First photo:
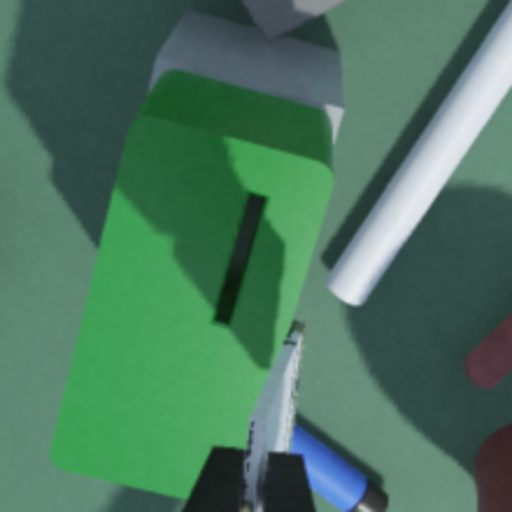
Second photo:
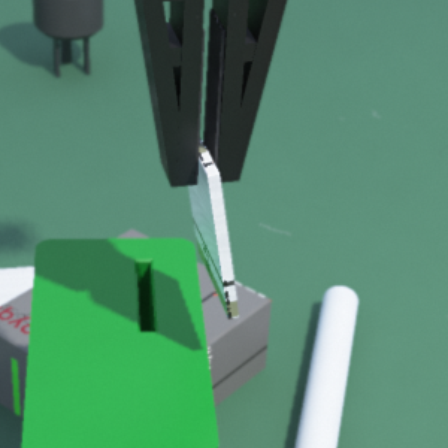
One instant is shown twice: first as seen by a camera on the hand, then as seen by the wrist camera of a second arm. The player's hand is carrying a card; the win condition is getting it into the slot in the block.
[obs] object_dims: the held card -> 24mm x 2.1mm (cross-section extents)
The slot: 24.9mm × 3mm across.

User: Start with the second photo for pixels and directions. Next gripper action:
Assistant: Tilt the card's tail end 9 degrees right, pivoting on its leading end. Roll it 10 degrees clockwise, as seen from its tail end. Move the card 15 mm left and 13 mm away from the camera. Then push it straight in.
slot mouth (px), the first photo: [239, 261]
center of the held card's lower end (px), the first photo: [292, 386]
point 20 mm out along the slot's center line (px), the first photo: [229, 315]
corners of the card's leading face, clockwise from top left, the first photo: [293, 319], [306, 321], [290, 451], [278, 449]
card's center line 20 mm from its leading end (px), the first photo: [266, 451]
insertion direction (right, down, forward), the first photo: [-0.02, -0.31, 0.95]
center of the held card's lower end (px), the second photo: [218, 283]
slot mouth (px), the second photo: [145, 293]
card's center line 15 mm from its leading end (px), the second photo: [208, 220]
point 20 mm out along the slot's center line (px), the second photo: [146, 213]
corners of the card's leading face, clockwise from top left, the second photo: [198, 252], [208, 250], [239, 317], [228, 320]
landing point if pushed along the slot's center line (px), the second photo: [215, 333]
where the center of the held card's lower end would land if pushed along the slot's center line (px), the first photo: [294, 349]
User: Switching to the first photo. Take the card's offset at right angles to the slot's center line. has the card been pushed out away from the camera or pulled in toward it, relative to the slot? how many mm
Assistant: pushed out away from the camera, 16 mm
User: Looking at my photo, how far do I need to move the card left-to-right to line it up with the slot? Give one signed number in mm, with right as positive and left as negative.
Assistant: -11 mm
